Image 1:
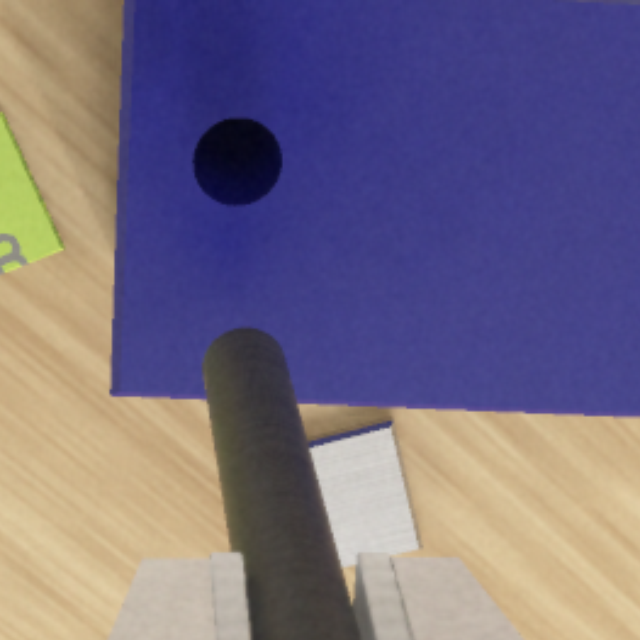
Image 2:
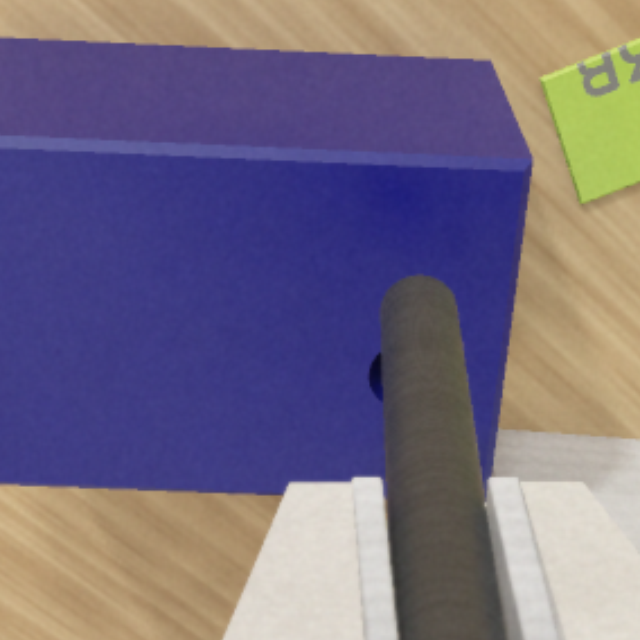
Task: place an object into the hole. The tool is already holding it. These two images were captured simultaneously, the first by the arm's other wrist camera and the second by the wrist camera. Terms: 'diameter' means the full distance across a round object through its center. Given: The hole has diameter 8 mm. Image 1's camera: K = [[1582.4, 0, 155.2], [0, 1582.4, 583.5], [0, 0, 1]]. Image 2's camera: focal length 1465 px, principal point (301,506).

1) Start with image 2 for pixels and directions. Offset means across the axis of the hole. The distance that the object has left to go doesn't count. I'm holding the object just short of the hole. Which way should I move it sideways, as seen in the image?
Left.
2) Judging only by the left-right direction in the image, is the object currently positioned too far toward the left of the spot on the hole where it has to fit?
No
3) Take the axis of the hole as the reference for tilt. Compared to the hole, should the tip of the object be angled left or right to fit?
Left.
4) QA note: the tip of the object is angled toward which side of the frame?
Right
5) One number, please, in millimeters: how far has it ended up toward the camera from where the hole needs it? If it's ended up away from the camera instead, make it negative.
+13.5 mm
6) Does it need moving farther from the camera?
Yes.
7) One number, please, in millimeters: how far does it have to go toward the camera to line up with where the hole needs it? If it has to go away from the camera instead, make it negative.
-13.5 mm
